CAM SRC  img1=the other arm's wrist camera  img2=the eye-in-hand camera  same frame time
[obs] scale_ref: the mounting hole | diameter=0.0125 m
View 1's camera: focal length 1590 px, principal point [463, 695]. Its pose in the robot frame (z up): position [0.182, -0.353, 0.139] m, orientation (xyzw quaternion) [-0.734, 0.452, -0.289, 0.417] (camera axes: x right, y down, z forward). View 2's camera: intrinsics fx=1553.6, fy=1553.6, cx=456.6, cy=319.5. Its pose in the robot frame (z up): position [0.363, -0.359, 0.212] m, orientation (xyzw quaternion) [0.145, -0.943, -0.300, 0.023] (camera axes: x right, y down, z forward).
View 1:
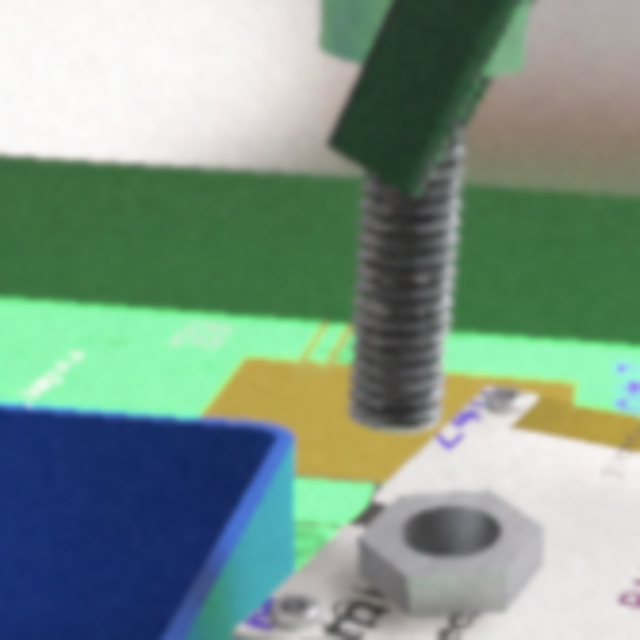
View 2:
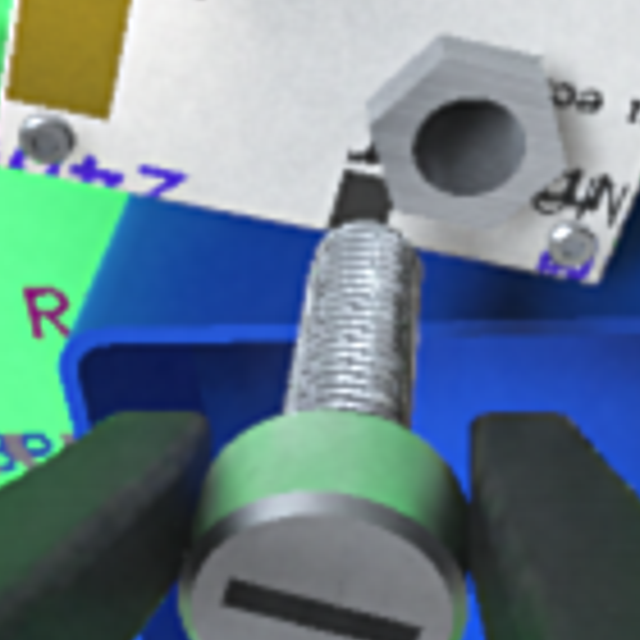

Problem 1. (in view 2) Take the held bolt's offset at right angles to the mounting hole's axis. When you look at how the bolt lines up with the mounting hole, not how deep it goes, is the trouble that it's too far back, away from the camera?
Yes
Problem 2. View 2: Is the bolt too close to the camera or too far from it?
Too far
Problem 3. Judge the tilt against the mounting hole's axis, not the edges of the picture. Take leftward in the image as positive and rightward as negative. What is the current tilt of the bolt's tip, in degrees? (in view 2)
-6°
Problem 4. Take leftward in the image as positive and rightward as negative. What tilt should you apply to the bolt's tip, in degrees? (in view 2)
6°
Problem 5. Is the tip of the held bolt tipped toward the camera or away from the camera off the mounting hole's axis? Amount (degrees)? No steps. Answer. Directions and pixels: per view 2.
6 deg away
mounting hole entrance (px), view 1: [450, 531]
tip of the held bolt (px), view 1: [394, 416]
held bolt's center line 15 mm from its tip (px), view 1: [403, 298]
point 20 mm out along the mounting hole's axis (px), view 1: [447, 379]
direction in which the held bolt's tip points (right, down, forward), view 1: [-0.09, 0.85, 0.51]
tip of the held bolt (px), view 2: [367, 267]
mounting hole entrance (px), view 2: [469, 148]
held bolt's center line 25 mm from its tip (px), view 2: [350, 401]
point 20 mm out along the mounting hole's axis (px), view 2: [489, 252]
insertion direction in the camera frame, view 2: [-0.09, -0.60, 0.79]
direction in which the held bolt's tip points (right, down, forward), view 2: [0.02, -0.53, 0.85]
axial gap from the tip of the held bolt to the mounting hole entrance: 9.0 mm
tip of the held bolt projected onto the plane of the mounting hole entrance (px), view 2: [363, 221]
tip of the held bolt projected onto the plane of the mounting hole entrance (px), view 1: [397, 480]
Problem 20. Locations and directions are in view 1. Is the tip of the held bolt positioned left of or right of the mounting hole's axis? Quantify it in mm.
6.5 mm left
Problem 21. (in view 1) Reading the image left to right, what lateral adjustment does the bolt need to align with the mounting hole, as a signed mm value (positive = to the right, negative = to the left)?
+6.5 mm
